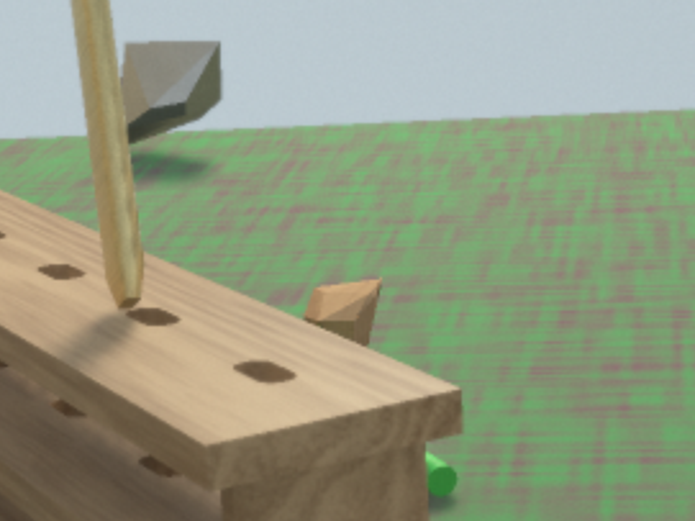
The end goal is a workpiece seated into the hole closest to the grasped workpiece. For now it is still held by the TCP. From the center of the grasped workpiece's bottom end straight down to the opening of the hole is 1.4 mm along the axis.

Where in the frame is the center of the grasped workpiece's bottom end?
[129, 303]
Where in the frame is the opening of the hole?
[152, 316]
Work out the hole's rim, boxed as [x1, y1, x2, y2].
[125, 307, 180, 326]
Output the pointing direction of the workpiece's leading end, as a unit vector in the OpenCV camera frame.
[0.12, 0.96, -0.26]
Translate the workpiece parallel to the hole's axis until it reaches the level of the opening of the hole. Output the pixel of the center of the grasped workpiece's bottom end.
[130, 314]
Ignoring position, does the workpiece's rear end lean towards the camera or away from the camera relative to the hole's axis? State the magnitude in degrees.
away, 30°
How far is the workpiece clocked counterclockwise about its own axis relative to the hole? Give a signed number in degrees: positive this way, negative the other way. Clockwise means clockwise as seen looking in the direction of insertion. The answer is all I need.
-6
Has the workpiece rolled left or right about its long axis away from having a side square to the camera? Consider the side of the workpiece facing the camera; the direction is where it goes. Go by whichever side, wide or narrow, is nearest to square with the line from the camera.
right
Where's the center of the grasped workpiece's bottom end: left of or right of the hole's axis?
left
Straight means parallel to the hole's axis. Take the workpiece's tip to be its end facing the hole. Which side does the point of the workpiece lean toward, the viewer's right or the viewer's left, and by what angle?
The viewer's right, 2°
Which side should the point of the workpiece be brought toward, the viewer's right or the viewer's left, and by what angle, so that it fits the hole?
The viewer's left, 2°
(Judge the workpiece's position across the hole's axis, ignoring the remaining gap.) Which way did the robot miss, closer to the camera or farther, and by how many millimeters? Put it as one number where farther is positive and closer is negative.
+2.1 mm
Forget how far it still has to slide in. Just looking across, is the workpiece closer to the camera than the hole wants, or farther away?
farther away
